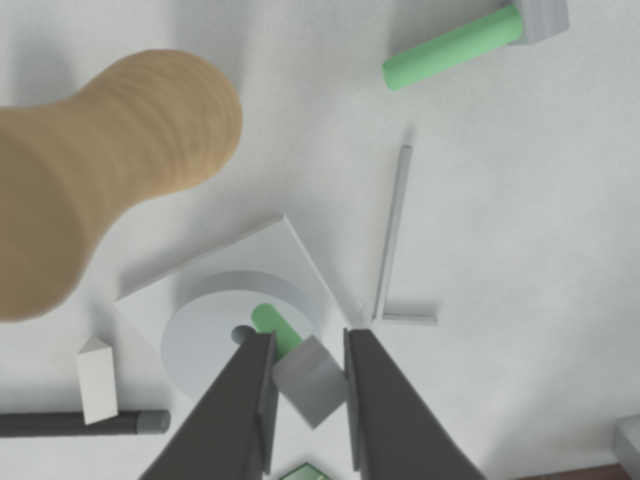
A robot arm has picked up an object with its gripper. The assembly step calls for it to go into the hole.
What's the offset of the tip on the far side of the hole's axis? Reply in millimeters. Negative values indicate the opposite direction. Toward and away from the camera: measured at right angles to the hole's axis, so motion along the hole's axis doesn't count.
-12.0
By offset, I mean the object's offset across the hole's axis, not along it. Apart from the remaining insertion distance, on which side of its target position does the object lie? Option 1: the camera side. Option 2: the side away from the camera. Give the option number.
1
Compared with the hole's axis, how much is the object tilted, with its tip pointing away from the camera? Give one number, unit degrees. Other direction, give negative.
19
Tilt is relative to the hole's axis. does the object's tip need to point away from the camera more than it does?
no
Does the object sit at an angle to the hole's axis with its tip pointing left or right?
left
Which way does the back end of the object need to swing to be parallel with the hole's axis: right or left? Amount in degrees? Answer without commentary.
18° left
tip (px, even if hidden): [263, 314]
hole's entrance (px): [244, 335]
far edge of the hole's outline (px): [242, 345]
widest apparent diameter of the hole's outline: 27 px
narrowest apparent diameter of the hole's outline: 21 px
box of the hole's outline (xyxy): [230, 324, 257, 346]
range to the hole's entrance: 12.3 cm
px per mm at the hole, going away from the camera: 2.5
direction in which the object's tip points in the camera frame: [-0.40, -0.17, 0.90]
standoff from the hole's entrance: 3.9 mm
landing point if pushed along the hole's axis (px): [264, 306]
